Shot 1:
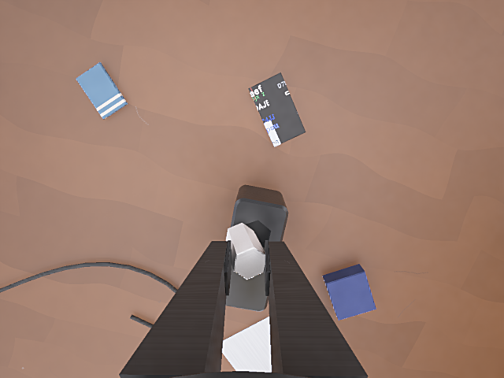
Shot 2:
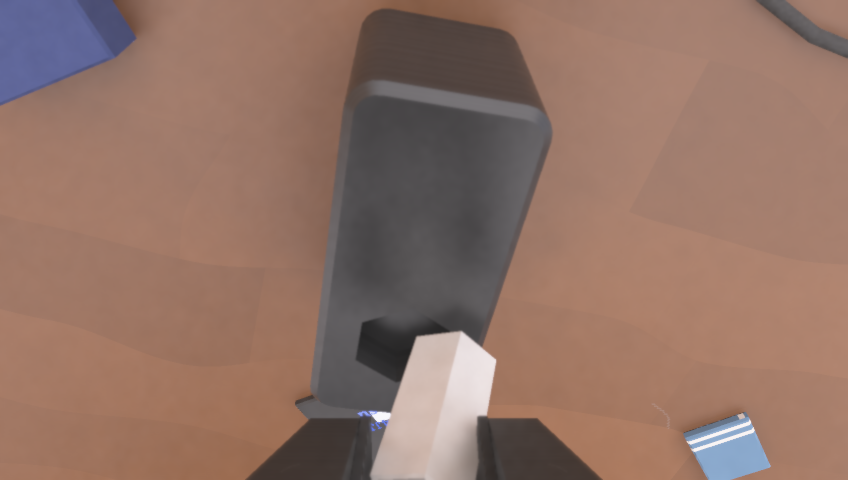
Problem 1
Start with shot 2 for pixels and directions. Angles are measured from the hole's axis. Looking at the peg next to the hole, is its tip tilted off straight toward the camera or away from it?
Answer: Its tip is tilted off away from the camera.

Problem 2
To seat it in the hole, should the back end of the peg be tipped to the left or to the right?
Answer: right

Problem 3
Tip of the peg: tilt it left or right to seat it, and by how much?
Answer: Left by 13°

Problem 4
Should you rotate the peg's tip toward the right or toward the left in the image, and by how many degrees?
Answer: Toward the left, 13°

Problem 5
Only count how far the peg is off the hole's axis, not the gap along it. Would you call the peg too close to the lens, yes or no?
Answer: No

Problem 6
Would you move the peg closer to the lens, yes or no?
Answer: Yes

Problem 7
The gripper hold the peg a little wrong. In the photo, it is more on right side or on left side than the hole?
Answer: Right side
